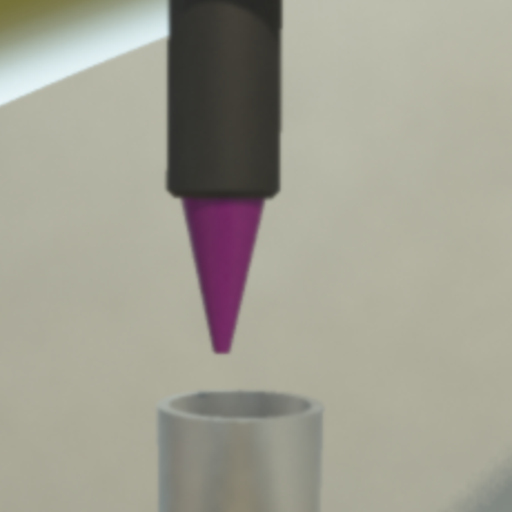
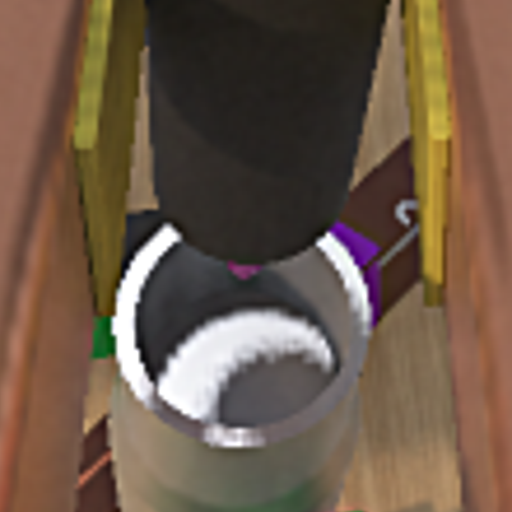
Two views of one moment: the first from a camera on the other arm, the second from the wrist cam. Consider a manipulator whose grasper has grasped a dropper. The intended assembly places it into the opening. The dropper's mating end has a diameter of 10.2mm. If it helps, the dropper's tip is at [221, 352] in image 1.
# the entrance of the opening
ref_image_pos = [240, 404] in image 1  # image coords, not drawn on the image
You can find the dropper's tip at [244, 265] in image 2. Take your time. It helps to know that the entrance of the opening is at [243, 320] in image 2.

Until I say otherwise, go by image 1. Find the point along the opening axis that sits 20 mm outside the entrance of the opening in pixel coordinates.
[241, 240]

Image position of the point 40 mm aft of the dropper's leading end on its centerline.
[224, 23]

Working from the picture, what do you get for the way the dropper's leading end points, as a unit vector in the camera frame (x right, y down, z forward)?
[-0.01, 0.97, 0.25]

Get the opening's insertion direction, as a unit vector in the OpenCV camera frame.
[-0.01, 0.97, 0.25]

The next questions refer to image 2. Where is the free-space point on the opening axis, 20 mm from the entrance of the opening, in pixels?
[251, 233]

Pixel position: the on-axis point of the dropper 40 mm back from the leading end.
[263, 39]

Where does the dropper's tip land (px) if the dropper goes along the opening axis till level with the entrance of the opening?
[242, 291]

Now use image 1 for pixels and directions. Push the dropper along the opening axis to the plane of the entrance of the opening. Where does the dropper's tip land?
[221, 403]
